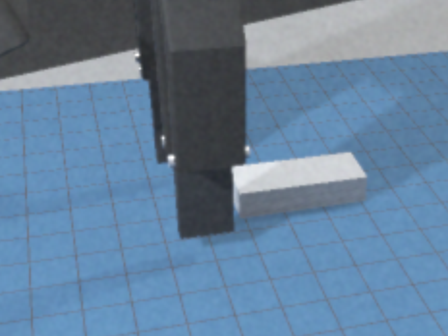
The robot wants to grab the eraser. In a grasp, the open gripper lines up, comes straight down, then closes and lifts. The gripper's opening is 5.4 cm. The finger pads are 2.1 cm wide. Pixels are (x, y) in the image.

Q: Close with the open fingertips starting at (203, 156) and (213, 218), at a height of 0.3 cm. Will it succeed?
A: No.
